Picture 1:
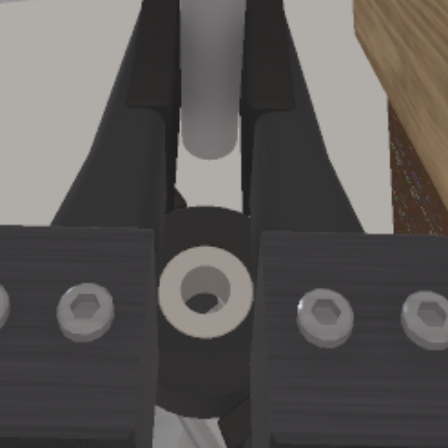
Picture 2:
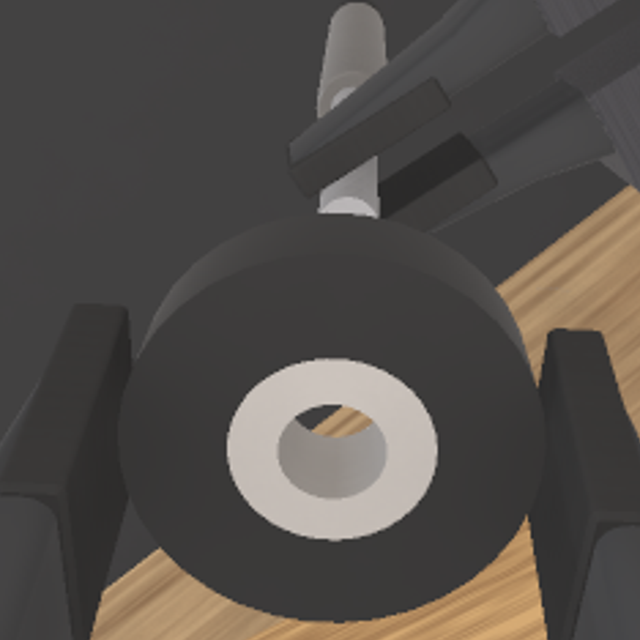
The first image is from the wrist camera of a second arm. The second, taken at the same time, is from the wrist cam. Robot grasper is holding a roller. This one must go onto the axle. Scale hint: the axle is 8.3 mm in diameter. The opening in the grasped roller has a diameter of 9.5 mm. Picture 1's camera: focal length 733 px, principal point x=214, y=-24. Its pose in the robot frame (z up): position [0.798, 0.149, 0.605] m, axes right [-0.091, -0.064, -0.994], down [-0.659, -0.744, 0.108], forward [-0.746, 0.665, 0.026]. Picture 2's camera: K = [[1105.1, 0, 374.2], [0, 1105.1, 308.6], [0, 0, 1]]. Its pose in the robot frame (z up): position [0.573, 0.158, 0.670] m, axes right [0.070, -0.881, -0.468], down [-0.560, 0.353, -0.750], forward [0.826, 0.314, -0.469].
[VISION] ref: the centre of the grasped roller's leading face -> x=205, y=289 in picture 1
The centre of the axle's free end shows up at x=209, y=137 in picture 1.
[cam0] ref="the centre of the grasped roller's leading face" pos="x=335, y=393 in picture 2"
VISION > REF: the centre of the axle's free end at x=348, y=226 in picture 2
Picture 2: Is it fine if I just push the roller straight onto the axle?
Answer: Yes. It's lined up and straight, so guide it straight on.
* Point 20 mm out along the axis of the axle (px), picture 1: x=207, y=213
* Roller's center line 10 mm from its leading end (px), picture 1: x=204, y=314
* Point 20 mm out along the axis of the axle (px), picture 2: x=345, y=284
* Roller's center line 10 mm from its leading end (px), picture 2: x=332, y=448
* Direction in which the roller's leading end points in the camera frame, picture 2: [-0.01, -0.41, 0.91]
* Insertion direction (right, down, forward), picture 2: [-0.01, -0.41, 0.91]
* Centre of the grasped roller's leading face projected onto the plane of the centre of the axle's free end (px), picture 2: x=344, y=228
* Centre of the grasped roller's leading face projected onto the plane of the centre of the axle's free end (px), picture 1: x=209, y=134
